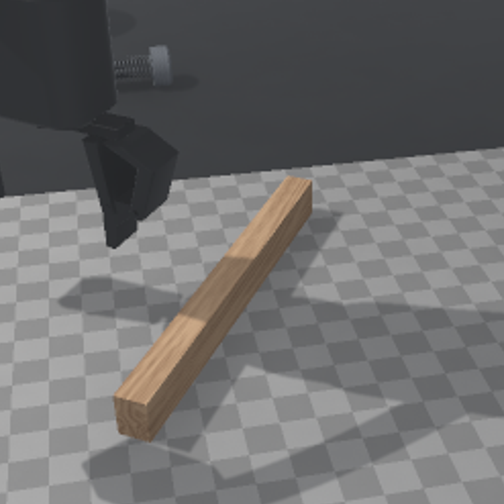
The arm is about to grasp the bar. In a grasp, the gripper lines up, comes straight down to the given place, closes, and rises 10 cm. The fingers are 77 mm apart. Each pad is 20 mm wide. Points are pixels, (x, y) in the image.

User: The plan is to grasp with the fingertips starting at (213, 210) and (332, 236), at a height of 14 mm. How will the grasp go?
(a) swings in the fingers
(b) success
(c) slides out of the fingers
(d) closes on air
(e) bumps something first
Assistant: b
